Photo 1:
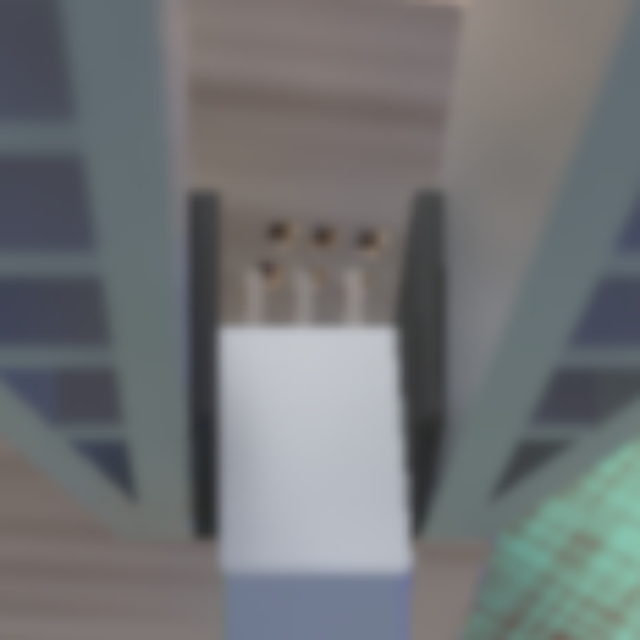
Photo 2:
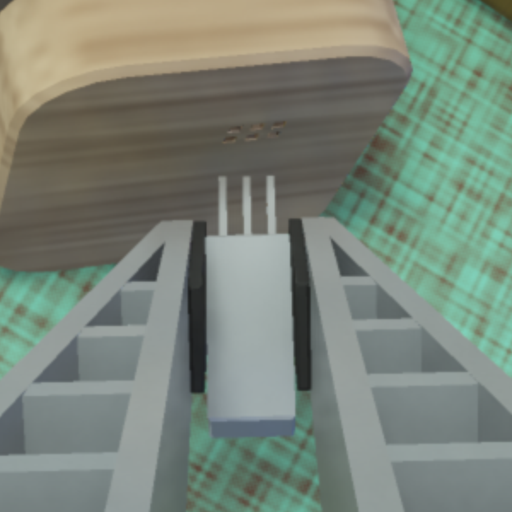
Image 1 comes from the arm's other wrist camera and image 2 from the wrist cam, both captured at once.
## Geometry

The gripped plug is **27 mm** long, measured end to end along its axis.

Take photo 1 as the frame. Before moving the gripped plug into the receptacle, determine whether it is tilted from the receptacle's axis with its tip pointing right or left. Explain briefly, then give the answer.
Tip at [302, 297]
20 mm back along its center line: [310, 528]
If it were straight, that would be at [394, 543]
The difference has a component of 72.3 px left
At about 21.14 px/mm, that's 72.3 / 21.14 = 3.4 mm
Its tail end leans asin(3.4 / 20) = 10° that way, so its tip points right
Final answer: right
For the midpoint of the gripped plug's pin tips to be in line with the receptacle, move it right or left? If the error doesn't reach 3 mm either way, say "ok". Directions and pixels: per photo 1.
ok
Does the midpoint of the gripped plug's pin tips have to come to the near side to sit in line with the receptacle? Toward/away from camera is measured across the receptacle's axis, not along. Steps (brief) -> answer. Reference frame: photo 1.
Photo 1: tip at [302, 297], receptacle at [318, 258]
Photo 2: tip at [246, 183], receptacle at [254, 132]
Let g be the gap along the axis, d the offset away from photo 1's camera, and s the offset to the right in photo 1
s ≈ -1.5 mm
In photo 1 it looks 1.6 mm out along the axis: 0.61 g + 0.79 d + 0.01 s = 1.6
In photo 2 it looks 5.1 mm out along the axis: 0.92 g + 0.39 d - 0.09 s = 5.1
Solving: g = 6.7 mm, d = -3.2 mm
Final answer: no
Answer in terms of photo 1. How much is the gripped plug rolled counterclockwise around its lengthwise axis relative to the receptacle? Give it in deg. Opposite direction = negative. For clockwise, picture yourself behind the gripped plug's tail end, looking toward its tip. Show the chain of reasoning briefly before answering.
Across its tip, its midline runs from [246, 297] to [359, 297]
Matched to the receptacle, that would run from [248, 286] to [357, 309]
So it's rolled about 13° counterclockwise
Final answer: 13
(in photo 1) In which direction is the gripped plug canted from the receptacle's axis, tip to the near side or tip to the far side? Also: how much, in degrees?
7° to the far side
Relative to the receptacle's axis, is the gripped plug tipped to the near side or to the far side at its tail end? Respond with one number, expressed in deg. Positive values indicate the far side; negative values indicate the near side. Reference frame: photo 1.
-7
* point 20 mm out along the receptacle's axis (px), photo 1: [407, 490]
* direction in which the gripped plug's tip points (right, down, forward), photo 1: [0.00, -0.61, 0.80]
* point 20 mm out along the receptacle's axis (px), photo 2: [296, 301]
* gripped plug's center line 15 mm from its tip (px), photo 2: [249, 314]
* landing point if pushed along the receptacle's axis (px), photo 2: [233, 127]
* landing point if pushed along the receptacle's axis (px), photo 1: [275, 224]
